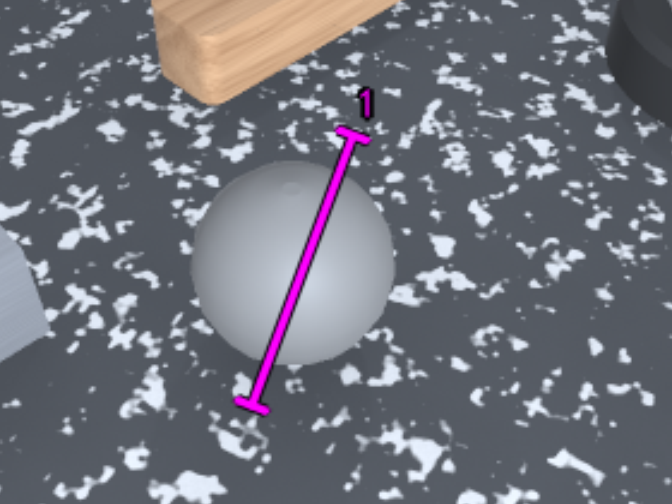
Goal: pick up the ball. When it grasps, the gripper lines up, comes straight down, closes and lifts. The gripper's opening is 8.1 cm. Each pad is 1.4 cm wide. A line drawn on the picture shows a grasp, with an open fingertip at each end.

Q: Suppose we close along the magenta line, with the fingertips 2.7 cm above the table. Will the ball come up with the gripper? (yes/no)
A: yes
